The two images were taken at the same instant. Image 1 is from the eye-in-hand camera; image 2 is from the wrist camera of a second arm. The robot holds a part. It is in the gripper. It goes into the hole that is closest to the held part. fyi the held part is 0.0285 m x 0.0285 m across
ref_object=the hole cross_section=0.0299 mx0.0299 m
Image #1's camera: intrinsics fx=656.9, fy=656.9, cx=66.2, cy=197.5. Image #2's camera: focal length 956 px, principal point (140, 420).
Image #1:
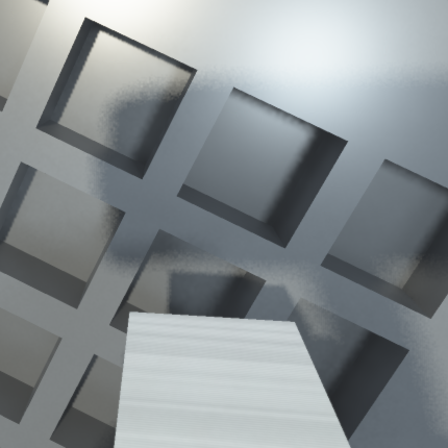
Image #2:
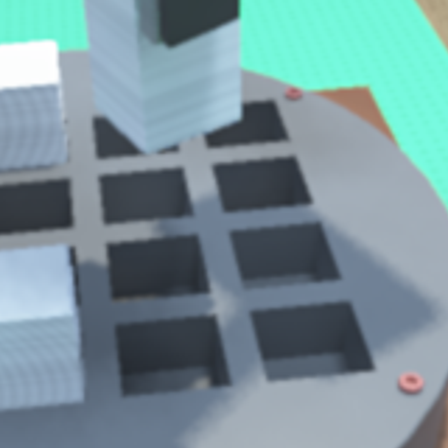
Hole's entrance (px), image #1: (185, 303)
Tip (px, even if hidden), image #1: (205, 386)
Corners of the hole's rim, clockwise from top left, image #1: (159, 228), (266, 280), (210, 375), (109, 325)
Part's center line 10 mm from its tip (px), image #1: (209, 418)
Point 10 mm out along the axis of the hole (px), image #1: (186, 318)
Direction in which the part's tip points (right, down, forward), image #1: [0.14, -0.25, 0.96]
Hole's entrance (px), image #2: (156, 267)
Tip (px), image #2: (166, 115)
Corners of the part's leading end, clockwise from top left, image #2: (99, 109), (183, 79), (236, 121), (148, 155)
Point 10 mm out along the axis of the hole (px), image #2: (155, 240)
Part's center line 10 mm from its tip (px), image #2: (164, 80)
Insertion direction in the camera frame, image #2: [0.06, 0.68, 0.73]
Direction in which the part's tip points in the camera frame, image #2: [0.08, 0.66, 0.75]
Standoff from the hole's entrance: 50.8 mm
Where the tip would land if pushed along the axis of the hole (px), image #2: (172, 266)
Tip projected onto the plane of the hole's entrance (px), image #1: (195, 288)
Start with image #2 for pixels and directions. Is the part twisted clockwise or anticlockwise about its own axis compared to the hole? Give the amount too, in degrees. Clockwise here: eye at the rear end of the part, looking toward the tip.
24.2° anticlockwise
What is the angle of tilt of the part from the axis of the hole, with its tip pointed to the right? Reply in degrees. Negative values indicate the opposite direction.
+1.2
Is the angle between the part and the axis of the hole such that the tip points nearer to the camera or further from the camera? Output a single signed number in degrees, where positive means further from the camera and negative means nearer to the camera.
+1.4
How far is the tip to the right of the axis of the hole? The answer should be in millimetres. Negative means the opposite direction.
+4.9
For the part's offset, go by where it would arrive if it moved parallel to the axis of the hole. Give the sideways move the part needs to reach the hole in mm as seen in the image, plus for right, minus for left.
-4.9 mm
